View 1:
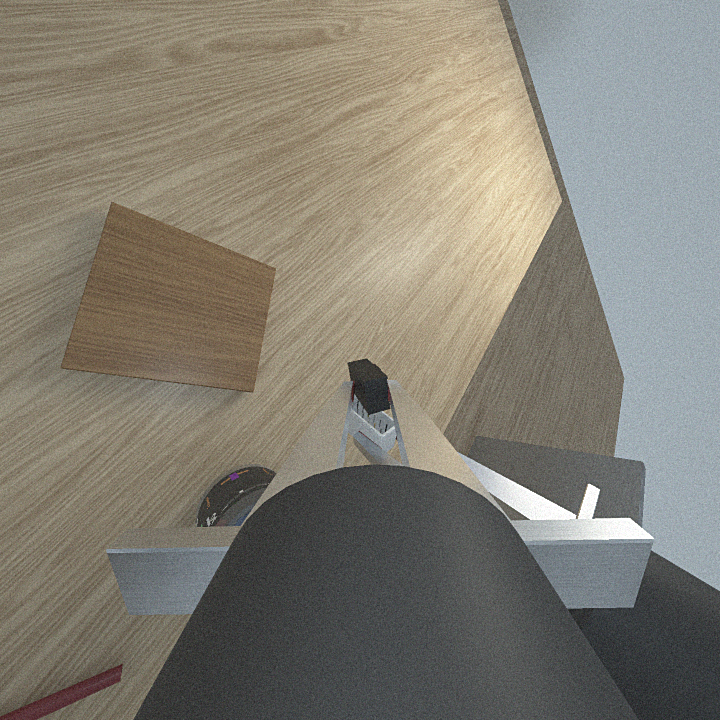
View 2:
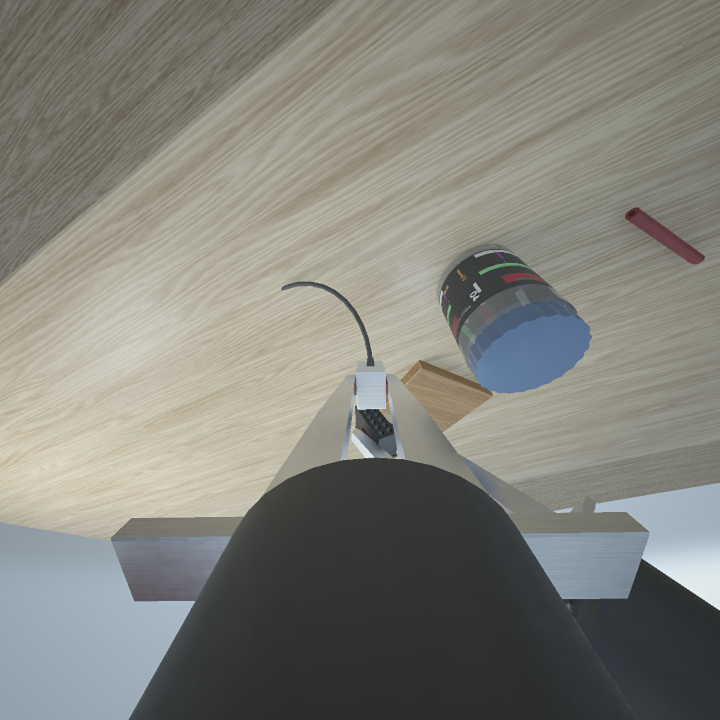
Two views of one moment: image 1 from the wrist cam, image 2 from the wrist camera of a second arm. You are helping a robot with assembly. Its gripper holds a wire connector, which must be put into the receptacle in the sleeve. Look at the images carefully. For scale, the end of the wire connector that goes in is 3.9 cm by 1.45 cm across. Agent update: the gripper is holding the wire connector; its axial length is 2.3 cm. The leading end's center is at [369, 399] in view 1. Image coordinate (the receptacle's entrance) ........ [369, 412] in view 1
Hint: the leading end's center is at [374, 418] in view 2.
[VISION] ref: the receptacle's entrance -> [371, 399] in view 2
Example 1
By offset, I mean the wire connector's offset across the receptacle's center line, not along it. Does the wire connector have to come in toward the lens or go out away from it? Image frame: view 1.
out

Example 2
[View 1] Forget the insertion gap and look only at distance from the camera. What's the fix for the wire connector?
Move it away from the camera.

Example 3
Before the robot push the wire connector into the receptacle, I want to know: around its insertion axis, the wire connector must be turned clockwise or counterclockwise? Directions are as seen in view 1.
Counterclockwise

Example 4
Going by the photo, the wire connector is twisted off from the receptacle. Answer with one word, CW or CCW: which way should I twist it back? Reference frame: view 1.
CCW

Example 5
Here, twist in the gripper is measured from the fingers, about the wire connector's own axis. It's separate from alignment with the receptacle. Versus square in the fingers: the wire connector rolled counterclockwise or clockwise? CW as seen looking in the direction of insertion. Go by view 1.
Counterclockwise

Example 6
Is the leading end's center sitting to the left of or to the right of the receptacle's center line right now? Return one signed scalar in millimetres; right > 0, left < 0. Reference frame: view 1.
-1.1

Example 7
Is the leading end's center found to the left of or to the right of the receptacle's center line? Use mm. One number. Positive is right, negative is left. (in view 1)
-1.1

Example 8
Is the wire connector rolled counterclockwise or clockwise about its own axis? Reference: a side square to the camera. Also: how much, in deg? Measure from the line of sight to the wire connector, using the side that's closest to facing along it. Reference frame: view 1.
Counterclockwise, 15.0°

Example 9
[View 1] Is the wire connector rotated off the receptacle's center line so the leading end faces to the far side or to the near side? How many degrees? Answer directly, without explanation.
Near side, 13.4°

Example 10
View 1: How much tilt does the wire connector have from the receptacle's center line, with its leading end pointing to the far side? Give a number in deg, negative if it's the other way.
-13.4

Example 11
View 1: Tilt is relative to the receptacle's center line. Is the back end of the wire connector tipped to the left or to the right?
left

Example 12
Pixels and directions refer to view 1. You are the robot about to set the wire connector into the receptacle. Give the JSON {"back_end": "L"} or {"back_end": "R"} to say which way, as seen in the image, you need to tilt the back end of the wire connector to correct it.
{"back_end": "R"}
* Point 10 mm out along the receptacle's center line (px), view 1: [370, 402]
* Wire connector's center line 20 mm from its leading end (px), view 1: [365, 372]
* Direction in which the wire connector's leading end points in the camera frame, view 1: [0.13, 0.93, 0.34]
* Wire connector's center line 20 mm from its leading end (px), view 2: [374, 438]
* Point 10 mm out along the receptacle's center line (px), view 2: [371, 412]
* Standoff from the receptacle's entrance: 14.2 mm
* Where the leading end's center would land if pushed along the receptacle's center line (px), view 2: [374, 399]
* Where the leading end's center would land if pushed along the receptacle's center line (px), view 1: [367, 414]

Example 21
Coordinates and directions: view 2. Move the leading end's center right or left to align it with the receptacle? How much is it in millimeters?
Left, 2.2 mm

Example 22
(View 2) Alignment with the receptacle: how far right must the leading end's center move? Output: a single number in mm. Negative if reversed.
-2.2
